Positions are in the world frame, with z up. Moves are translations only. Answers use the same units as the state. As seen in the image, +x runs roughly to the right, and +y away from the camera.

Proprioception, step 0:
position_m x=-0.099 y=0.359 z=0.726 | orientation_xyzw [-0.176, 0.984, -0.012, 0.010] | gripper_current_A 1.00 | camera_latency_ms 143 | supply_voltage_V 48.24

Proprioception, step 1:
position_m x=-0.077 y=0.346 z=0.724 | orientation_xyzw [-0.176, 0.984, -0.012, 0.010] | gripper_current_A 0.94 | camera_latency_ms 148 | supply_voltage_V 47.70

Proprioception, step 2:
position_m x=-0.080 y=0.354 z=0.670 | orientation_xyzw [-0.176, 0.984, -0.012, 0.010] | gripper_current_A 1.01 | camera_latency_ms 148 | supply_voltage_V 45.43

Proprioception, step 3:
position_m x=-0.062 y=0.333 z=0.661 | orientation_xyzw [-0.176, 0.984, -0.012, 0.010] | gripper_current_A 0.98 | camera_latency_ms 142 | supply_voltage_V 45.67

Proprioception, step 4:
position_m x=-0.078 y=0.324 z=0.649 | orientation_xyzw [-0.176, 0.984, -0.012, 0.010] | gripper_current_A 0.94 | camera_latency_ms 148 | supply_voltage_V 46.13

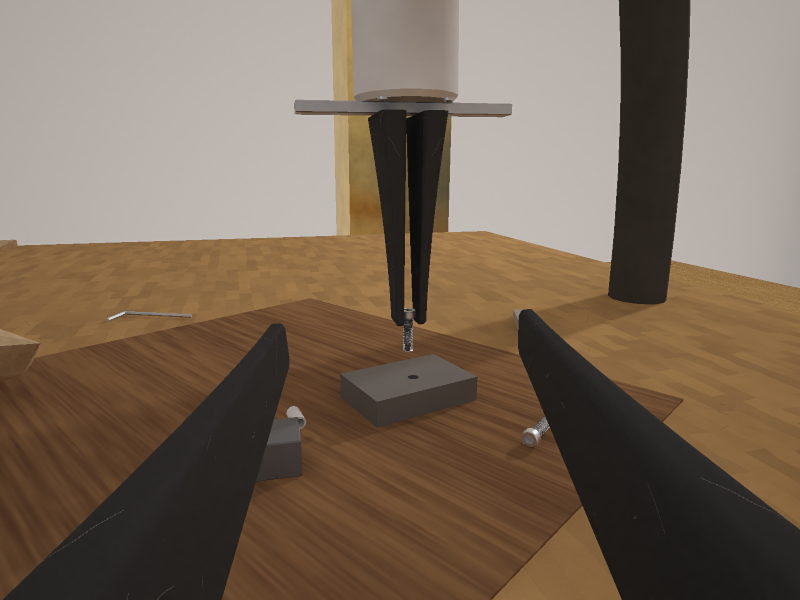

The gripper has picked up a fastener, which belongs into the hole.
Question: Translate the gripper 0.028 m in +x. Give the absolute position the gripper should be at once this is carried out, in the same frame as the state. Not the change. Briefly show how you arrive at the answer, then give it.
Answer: Now at x=-0.078 y=0.324 z=0.649
Move by x=0.028 y=0.000 z=0.000
x: -0.078 + 0.028 = -0.050
y: 0.324 + 0.000 = 0.324
z: 0.649 + 0.000 = 0.649
Answer: x=-0.050 y=0.324 z=0.649
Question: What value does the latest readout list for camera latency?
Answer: 148 ms
